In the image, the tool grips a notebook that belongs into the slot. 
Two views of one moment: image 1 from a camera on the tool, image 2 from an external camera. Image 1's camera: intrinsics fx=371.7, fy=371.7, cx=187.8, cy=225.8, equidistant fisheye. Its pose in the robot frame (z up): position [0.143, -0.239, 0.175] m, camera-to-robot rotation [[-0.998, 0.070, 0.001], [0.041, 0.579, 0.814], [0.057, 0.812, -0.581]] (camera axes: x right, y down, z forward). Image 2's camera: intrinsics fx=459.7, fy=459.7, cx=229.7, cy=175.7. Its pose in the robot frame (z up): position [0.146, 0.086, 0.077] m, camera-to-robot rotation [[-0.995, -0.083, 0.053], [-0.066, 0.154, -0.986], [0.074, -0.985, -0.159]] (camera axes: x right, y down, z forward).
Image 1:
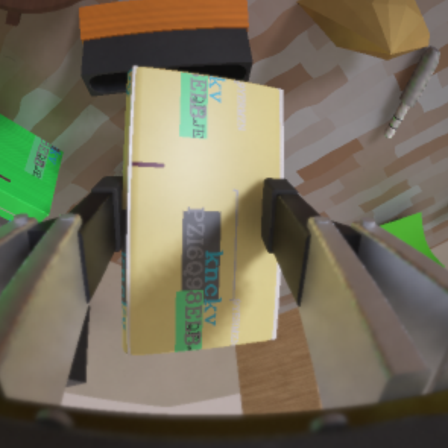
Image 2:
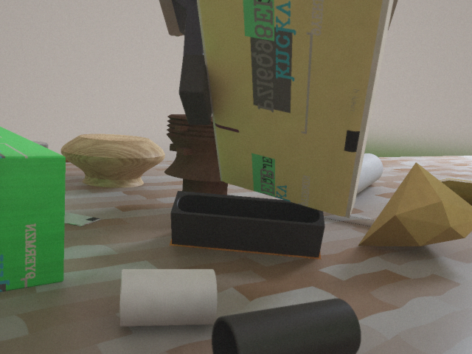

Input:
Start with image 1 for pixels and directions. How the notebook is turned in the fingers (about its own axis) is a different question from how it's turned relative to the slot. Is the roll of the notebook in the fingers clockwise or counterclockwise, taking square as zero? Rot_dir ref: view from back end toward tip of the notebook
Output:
clockwise
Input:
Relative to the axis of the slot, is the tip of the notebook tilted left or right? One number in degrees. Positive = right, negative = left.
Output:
+6
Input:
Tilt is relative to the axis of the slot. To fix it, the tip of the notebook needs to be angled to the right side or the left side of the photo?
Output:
It needs to be angled to the left side.
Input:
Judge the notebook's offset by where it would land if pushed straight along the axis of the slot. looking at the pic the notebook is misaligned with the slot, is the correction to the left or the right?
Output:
to the left
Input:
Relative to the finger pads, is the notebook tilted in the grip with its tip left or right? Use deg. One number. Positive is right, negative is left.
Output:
+1
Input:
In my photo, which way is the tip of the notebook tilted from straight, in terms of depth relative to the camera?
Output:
Toward the camera
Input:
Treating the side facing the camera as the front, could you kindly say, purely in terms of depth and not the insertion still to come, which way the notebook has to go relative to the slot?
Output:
Toward the back
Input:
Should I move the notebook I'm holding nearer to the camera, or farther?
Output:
I should move it farther.
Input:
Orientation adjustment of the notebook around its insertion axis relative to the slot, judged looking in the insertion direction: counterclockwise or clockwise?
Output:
counterclockwise
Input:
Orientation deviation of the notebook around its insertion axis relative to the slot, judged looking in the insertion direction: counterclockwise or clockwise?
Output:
clockwise
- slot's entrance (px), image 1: (167, 77)
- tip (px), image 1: (208, 80)
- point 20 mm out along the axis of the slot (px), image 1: (169, 114)
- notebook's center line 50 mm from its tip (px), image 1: (206, 193)
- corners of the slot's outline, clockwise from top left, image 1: (86, 77), (247, 64), (243, 82), (94, 94)
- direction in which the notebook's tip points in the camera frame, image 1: [0.02, -1.00, -0.05]
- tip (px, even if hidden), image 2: (284, 190)
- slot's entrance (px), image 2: (248, 207)
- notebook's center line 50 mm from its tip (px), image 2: (285, 116)
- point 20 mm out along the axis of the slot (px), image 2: (250, 175)
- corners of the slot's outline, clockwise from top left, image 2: (181, 193), (318, 205), (320, 223), (175, 210)
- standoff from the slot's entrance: 7.6 mm
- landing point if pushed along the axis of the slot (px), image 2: (282, 202)
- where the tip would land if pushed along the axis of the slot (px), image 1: (206, 66)
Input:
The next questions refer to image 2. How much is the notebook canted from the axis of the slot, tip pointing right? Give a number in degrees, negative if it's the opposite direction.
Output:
+5
